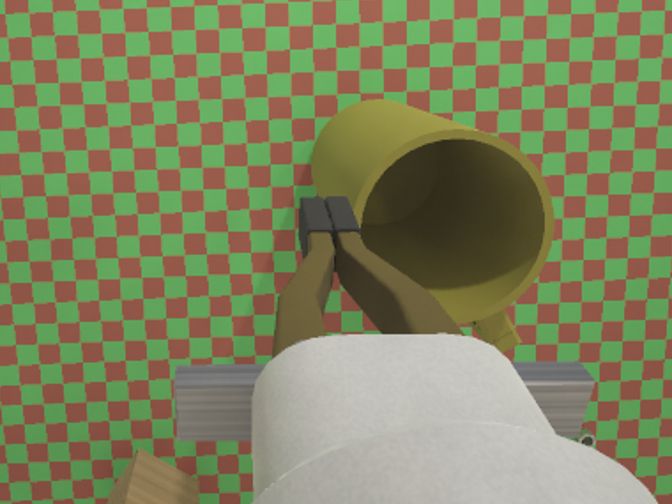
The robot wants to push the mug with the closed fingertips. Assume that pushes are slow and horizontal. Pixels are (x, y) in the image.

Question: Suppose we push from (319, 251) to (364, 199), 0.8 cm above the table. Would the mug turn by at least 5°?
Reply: No.
